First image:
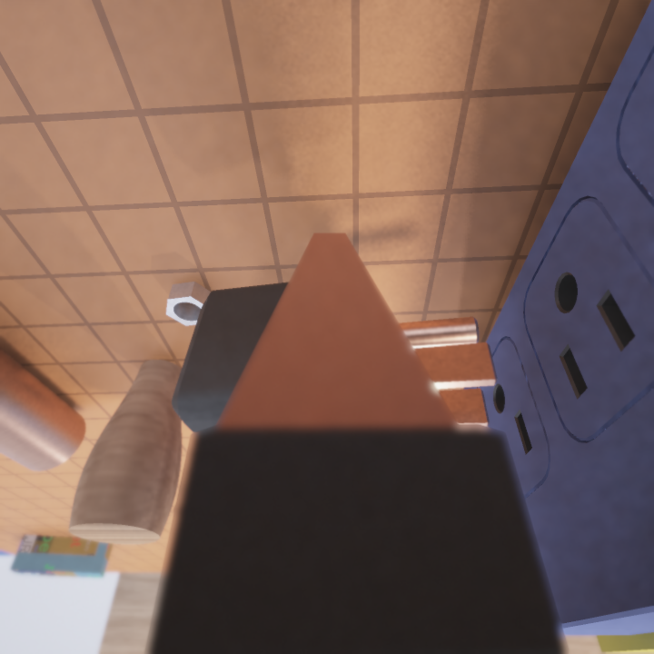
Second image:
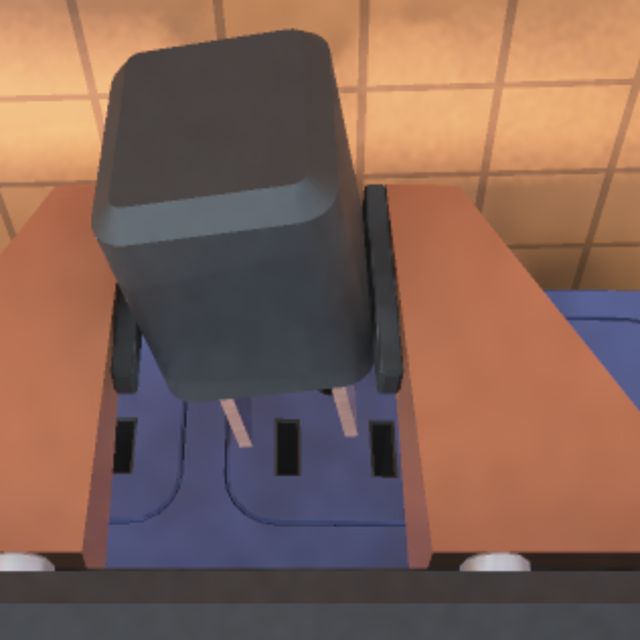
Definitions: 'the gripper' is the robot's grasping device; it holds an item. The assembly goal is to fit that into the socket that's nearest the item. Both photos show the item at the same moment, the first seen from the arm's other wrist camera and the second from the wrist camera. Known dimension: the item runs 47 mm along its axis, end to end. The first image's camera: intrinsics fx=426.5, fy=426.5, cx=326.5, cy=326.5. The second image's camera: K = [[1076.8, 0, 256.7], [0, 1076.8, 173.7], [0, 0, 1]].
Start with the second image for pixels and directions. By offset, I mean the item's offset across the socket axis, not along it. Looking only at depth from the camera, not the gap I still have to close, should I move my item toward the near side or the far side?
Toward the far side.

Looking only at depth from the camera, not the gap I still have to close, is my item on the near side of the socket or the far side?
It's on the near side.

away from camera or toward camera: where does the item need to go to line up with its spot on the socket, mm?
away from camera, 4.0 mm

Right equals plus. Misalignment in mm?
-5.0 mm

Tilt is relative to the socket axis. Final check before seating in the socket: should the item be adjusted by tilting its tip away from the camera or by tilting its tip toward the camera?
It should be adjusted by tilting its tip 2° away from the camera.

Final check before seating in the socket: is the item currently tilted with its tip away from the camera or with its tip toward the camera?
It is tilted with its tip 2° toward the camera.

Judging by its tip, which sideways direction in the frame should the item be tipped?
Left

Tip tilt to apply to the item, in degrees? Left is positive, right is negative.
+12°
